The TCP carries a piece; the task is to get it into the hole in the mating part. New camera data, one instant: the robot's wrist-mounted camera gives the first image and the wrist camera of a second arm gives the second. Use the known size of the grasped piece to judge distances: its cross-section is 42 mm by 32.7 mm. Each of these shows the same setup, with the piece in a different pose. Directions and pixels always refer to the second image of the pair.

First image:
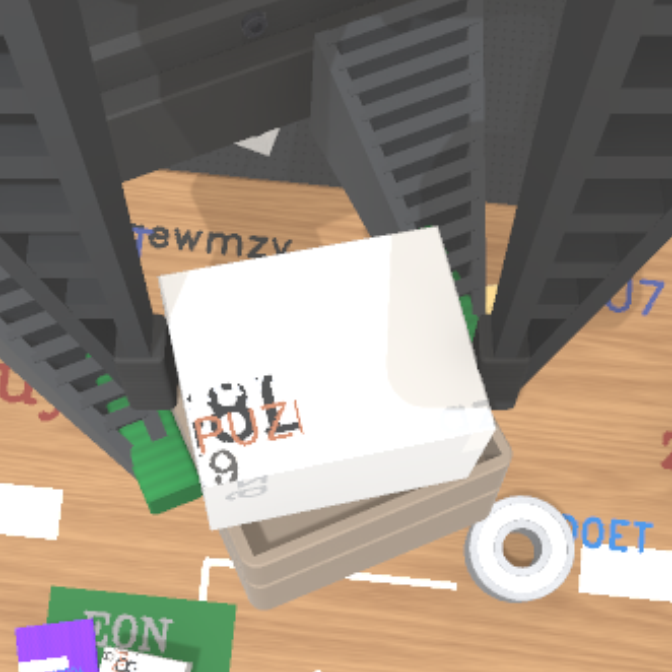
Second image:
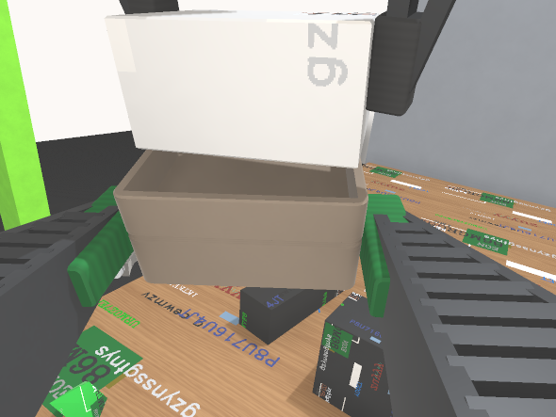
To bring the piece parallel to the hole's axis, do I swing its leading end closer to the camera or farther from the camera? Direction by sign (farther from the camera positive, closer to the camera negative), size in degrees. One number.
6.3
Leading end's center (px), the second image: [267, 131]
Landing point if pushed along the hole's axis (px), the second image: [268, 151]
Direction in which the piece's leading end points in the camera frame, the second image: [-0.01, 0.84, 0.53]

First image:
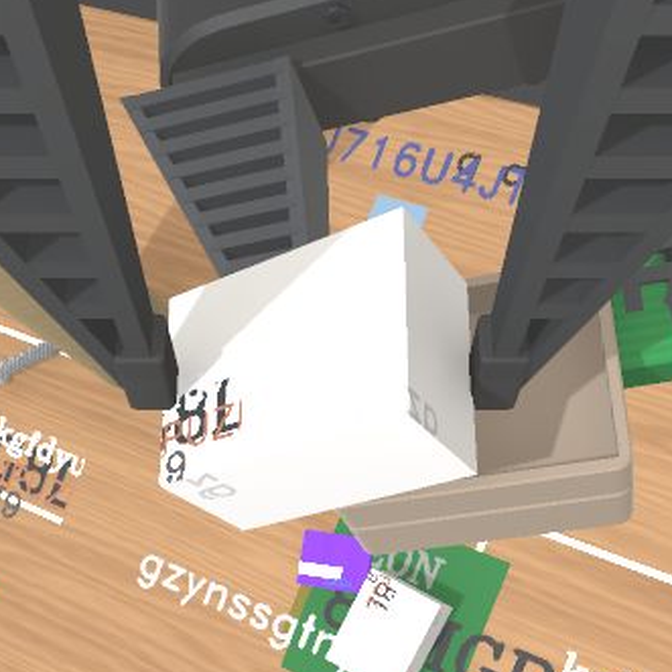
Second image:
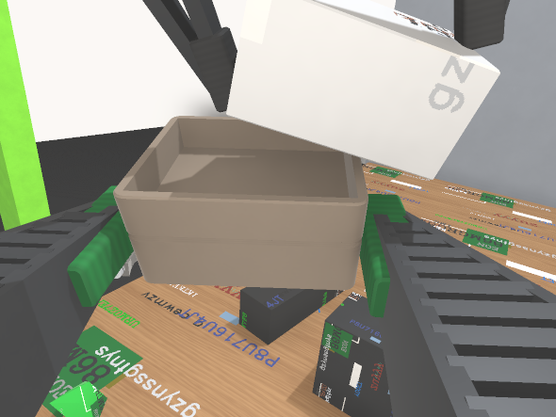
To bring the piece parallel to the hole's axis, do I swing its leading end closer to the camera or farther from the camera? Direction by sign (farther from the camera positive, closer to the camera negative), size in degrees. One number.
-1.4
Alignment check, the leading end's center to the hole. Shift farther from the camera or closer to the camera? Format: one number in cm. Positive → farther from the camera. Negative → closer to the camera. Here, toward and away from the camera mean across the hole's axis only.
-0.50
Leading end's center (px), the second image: [332, 116]
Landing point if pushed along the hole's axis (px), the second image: [330, 142]
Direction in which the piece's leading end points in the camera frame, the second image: [-0.29, 0.74, 0.61]

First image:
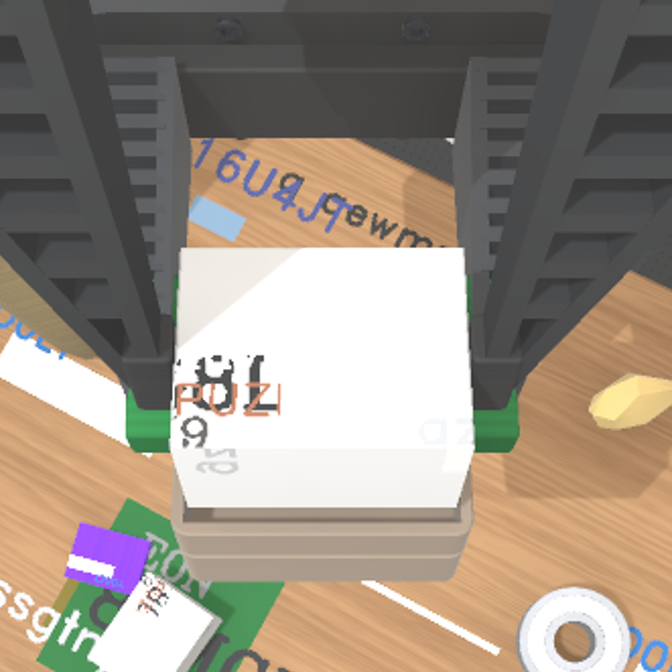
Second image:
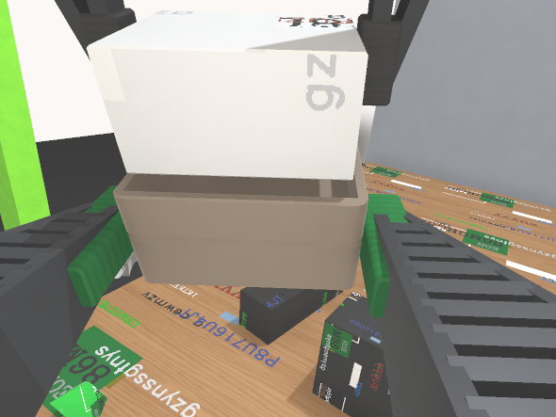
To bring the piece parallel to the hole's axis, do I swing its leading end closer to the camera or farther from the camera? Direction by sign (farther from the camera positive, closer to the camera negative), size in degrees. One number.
0.0
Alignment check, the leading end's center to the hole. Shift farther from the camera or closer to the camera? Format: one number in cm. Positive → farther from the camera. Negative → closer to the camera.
0.00
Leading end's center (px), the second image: [251, 139]
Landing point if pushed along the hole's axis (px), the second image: [252, 151]
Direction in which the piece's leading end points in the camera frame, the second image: [-0.02, 0.78, 0.62]

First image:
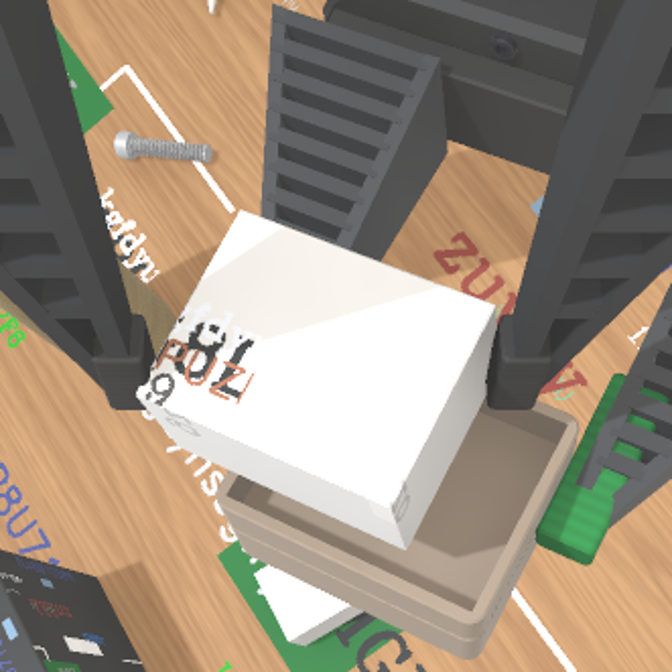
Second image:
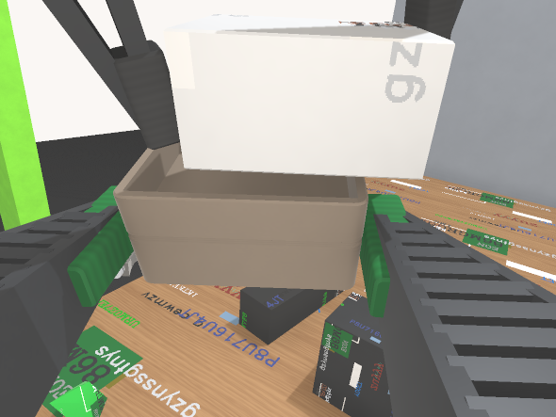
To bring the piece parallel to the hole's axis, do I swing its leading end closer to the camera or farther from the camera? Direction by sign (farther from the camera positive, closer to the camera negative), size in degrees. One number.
5.0
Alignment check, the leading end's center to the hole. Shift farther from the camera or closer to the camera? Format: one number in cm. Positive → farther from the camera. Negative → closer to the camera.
0.34
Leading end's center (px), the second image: [304, 142]
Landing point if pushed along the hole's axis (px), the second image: [304, 157]
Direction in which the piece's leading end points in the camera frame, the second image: [-0.04, 0.83, 0.55]
